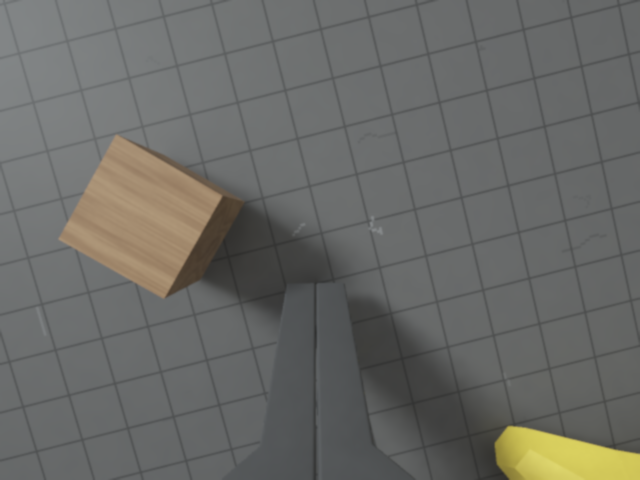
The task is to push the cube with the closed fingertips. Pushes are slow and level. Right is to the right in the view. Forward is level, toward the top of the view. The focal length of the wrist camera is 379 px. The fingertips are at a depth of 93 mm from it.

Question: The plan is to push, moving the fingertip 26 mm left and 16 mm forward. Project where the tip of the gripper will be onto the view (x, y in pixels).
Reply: (206, 235)

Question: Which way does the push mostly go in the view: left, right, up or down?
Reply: left

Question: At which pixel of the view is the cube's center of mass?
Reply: (164, 217)

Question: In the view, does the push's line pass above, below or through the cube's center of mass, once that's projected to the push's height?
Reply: Through it

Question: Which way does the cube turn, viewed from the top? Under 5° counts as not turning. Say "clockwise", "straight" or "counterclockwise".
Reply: straight

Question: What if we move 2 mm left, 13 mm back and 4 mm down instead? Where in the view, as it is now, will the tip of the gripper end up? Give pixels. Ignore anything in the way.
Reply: (307, 346)
